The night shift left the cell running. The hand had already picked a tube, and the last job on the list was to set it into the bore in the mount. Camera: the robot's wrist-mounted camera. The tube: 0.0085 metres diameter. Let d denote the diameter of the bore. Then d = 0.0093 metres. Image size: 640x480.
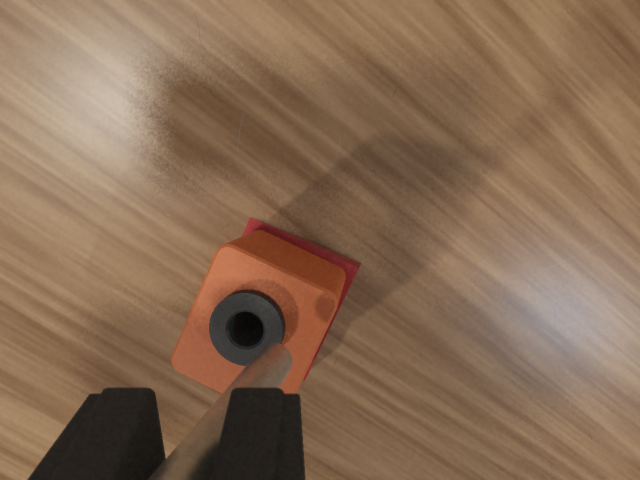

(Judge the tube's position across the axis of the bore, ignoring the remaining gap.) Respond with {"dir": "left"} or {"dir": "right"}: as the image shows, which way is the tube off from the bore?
{"dir": "right"}
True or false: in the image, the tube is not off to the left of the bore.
True
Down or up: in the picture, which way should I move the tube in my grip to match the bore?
up
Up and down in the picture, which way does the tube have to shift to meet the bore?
Up
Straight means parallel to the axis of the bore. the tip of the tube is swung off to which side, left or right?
right
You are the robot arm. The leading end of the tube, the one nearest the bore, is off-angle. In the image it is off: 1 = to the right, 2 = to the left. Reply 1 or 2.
1
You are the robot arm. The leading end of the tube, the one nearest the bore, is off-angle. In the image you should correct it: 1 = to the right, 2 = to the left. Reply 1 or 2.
2
